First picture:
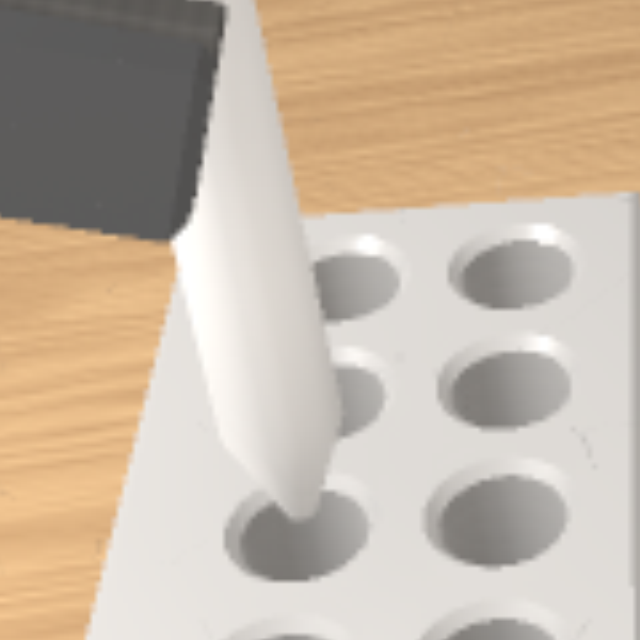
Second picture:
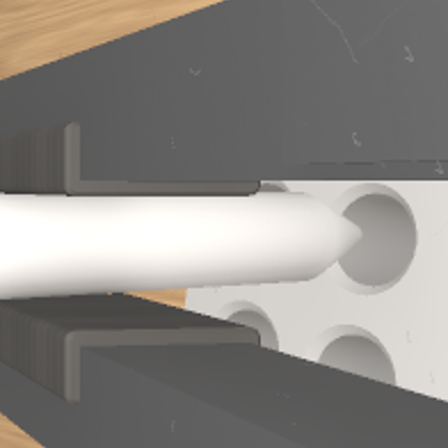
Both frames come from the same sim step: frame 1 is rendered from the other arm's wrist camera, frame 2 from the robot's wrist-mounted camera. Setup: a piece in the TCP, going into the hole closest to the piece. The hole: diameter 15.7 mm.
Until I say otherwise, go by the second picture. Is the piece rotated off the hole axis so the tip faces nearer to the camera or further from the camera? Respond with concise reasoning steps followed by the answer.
Tip at (352, 234)
50 mm back along its center line: (120, 242)
If it were straight, that would be at (116, 203)
The difference has a component of 6.8 px nearer to the camera
At about 4.47 px/mm, that's 6.8 / 4.47 = 1.5 mm
Its back end leans asin(1.5 / 50) = 2° that way, so its tip points further from the camera
Answer: further
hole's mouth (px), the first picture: (302, 525)
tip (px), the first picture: (302, 510)
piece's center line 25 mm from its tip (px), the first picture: (262, 337)
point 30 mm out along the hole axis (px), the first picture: (258, 335)
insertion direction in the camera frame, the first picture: [0.05, 0.81, 0.58]
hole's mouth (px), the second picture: (366, 238)
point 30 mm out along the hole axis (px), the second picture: (233, 221)
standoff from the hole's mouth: 2.8 mm
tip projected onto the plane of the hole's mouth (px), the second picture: (364, 236)
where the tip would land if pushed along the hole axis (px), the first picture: (306, 527)

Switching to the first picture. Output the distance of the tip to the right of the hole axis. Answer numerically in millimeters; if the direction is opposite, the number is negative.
0.3
